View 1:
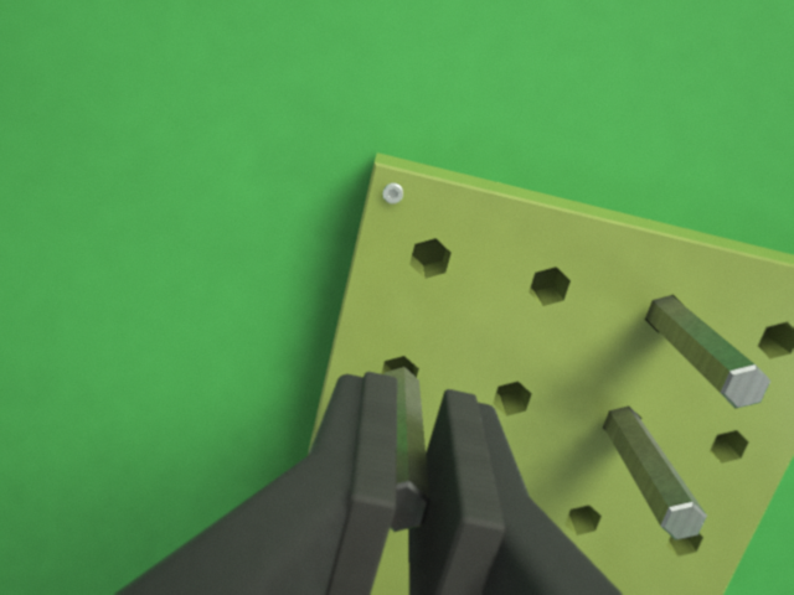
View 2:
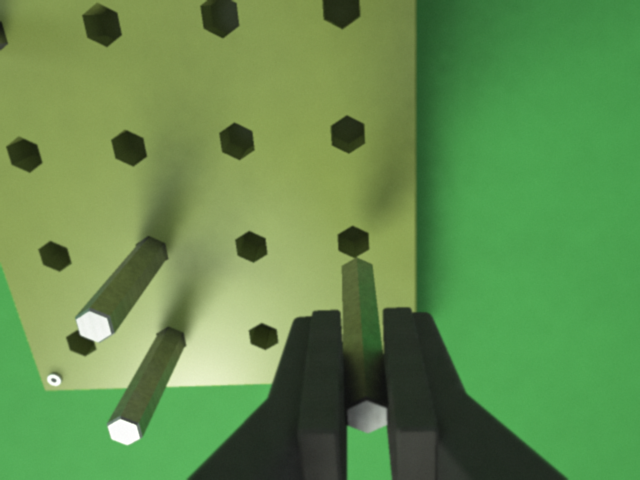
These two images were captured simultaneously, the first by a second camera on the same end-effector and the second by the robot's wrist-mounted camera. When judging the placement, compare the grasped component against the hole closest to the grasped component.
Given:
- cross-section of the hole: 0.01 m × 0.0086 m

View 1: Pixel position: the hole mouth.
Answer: (399, 373)

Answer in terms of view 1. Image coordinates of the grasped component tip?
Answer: (399, 384)

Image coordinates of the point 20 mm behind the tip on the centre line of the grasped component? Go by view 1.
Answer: (400, 424)

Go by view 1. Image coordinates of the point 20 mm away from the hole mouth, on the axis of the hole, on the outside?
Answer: (399, 414)

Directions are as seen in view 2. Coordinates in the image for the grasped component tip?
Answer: (357, 271)

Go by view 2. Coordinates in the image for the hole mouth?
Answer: (353, 242)

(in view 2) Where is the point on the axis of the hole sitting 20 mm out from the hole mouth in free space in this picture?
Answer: (354, 276)

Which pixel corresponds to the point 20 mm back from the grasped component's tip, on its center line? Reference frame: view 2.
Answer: (360, 318)

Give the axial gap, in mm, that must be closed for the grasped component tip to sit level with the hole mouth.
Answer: 11.9 mm

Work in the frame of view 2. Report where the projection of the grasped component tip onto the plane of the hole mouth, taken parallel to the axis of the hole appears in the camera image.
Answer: (356, 251)

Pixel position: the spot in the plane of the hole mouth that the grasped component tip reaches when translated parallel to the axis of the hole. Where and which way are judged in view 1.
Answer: (399, 362)

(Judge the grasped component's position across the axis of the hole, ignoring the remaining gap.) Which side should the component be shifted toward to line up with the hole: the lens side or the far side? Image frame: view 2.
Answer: the lens side

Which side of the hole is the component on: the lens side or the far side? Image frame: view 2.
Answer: the far side

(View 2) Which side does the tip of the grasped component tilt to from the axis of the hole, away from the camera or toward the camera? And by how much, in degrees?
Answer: 4 deg toward

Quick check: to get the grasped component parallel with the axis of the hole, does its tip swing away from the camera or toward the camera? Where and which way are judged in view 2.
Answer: away

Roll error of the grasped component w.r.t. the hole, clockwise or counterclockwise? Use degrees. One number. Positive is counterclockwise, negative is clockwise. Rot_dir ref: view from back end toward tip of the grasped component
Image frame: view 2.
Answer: 0

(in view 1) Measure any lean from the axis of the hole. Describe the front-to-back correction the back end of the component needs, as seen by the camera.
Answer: Leaning away from the camera
